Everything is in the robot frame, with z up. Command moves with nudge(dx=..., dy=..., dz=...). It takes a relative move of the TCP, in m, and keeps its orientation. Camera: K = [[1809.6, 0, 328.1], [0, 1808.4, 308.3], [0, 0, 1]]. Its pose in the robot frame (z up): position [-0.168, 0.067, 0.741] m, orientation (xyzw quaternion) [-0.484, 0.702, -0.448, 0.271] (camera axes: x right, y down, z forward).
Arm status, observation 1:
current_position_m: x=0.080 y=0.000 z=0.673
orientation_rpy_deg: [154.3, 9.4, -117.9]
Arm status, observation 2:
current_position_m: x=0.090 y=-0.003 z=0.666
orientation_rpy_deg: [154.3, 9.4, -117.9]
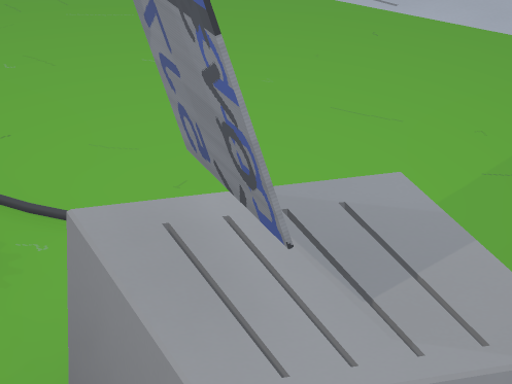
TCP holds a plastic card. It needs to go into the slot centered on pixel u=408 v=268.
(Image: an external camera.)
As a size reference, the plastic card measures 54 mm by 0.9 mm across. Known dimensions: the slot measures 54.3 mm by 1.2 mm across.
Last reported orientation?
[154.3, 9.4, -117.9]
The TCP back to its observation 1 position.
nudge(dx=-0.010, dy=0.003, dz=0.007)
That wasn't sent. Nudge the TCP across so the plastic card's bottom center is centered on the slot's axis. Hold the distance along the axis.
nudge(dx=-0.014, dy=-0.024, dz=0.000)
